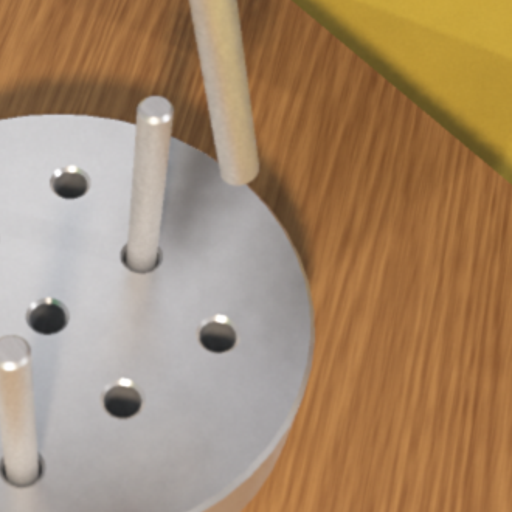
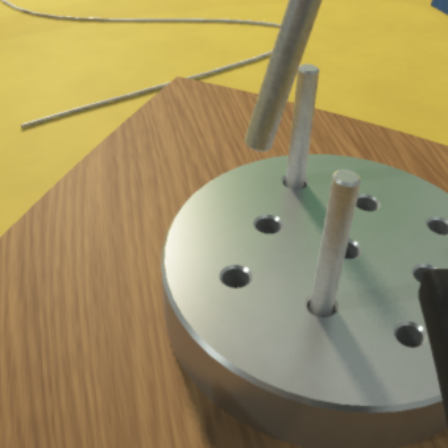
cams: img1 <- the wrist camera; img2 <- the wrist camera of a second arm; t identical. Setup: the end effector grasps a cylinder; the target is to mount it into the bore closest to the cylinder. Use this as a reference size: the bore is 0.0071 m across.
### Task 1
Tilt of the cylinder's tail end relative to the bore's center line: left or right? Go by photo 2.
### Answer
Right
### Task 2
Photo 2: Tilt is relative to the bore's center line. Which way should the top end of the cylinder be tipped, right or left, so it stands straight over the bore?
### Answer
It should be tipped left.
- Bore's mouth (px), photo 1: [218, 334]
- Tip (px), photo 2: [256, 145]
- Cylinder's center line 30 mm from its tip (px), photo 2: [301, 11]
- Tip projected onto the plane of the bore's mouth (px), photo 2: [247, 282]
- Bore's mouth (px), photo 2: [235, 276]
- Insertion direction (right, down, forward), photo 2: [-0.05, 0.68, 0.73]
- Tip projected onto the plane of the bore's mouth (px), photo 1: [209, 320]
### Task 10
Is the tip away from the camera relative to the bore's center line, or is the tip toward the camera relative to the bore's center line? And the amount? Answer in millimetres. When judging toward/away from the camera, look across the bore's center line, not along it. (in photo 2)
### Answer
Toward, 2 mm
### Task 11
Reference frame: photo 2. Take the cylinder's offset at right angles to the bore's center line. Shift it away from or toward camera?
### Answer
Away
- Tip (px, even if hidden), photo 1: [240, 172]
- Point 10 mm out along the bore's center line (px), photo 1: [225, 303]
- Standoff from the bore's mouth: 40 mm
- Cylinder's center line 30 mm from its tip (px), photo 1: [215, 14]
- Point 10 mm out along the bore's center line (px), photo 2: [237, 247]
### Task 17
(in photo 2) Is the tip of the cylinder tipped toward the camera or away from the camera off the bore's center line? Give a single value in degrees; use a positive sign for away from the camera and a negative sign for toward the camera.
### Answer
-7
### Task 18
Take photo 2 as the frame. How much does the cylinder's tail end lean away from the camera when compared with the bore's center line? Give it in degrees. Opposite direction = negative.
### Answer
+7
